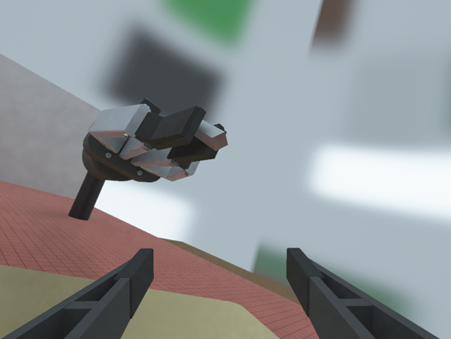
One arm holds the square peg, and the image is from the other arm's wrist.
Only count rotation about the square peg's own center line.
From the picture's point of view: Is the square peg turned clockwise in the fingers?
Yes

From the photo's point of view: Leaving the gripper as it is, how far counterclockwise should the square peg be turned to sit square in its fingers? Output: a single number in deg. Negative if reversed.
32
